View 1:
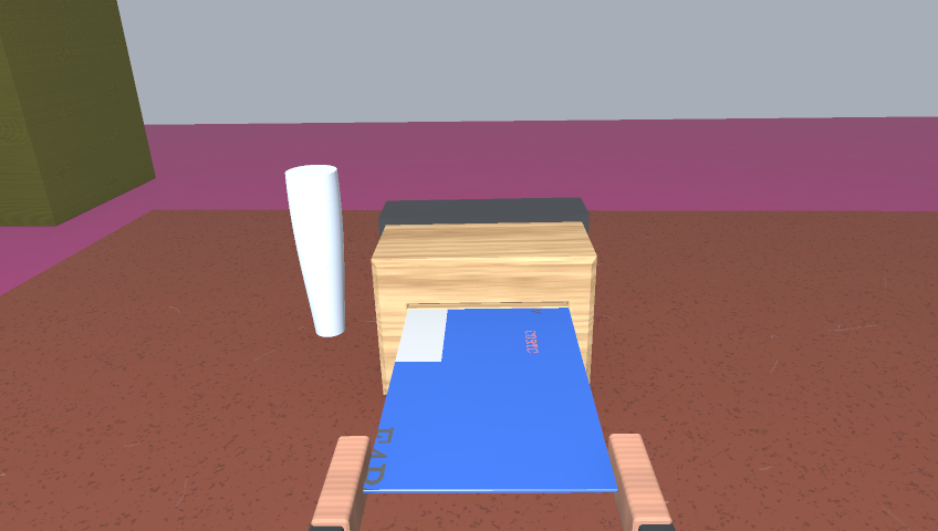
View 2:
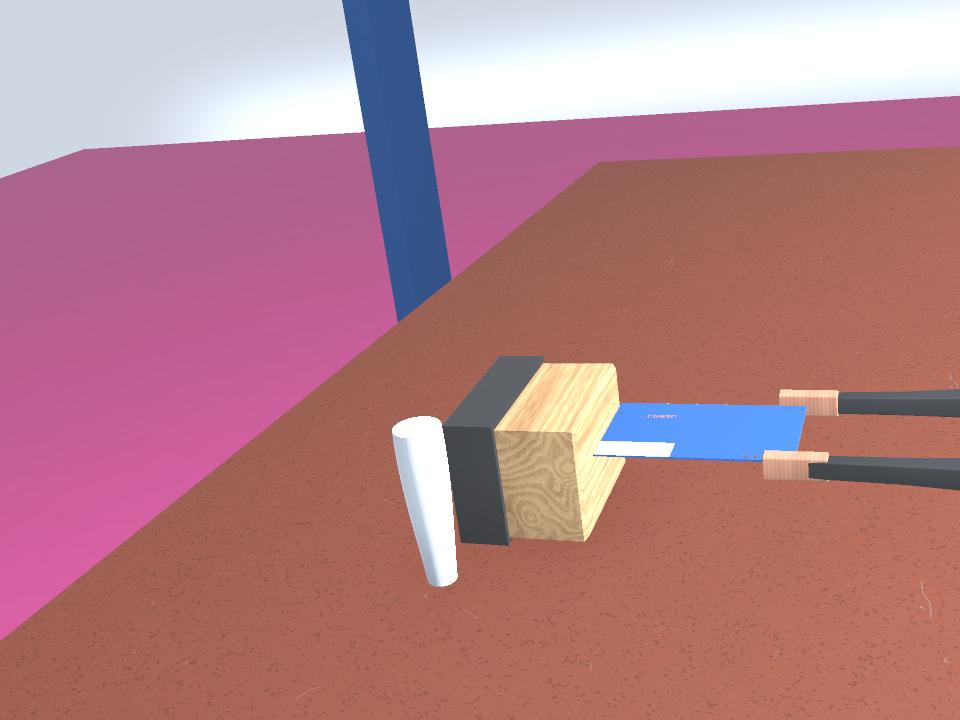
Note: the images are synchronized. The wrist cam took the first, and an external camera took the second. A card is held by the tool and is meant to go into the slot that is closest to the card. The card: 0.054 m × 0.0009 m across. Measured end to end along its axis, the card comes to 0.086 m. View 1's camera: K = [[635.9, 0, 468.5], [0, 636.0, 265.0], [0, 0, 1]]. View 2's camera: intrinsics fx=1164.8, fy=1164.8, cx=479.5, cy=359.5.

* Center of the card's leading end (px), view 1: (488, 309)
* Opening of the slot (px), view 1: (487, 306)
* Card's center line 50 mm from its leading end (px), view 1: (488, 394)
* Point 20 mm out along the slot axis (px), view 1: (487, 334)
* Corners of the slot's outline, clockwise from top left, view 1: (409, 305), (565, 303), (565, 307), (409, 309)
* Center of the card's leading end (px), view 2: (607, 428)
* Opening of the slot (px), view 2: (601, 428)
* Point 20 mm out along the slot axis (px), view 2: (644, 429)
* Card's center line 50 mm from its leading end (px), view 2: (717, 431)
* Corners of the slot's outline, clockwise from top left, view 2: (614, 402), (615, 405), (587, 456), (586, 453)
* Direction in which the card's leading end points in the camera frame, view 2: [-0.93, 0.00, 0.36]
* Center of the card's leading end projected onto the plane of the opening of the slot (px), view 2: (601, 428)
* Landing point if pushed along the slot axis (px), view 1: (488, 305)
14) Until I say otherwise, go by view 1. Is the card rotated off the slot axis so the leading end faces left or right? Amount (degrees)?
0°
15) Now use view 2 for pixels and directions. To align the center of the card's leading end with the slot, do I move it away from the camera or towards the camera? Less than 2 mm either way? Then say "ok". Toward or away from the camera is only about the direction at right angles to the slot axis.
ok
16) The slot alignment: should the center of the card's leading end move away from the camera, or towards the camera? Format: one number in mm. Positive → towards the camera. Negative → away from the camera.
0.1
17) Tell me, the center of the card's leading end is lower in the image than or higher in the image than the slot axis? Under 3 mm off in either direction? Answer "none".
none
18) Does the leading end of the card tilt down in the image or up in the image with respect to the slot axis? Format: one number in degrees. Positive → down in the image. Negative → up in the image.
0
